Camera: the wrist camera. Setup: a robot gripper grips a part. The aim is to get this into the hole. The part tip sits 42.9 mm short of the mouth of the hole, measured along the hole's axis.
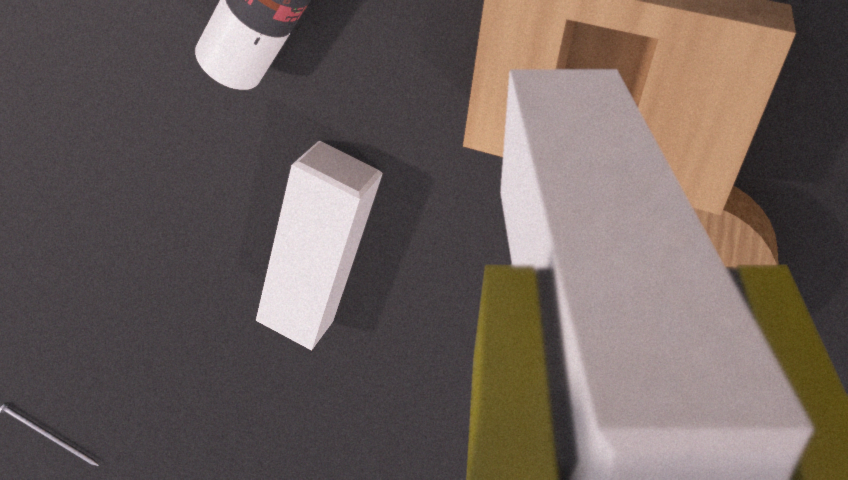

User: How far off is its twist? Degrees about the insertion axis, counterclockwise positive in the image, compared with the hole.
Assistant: +5.5

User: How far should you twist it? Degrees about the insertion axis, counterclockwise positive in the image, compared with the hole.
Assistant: -5.5

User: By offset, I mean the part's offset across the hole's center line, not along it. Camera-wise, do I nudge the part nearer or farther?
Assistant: farther

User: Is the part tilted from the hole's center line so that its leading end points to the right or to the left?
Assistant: Left

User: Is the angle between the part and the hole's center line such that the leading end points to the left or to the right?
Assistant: Left

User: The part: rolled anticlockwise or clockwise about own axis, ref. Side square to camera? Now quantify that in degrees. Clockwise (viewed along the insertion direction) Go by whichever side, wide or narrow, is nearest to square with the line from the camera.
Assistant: Clockwise, 21.3 deg

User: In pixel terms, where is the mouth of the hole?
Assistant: (597, 85)

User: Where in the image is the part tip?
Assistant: (554, 130)

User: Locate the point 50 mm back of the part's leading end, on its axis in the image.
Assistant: (629, 369)

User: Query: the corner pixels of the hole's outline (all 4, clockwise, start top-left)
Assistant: (566, 19), (658, 38), (626, 146), (543, 125)

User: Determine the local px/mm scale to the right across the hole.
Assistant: 4.9

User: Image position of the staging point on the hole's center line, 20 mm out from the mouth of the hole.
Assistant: (579, 123)

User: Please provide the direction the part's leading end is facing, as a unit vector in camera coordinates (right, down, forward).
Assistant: [0.00, -0.59, 0.81]

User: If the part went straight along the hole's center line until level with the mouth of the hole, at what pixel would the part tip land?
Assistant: (599, 44)

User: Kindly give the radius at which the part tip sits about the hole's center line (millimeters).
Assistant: 9 mm
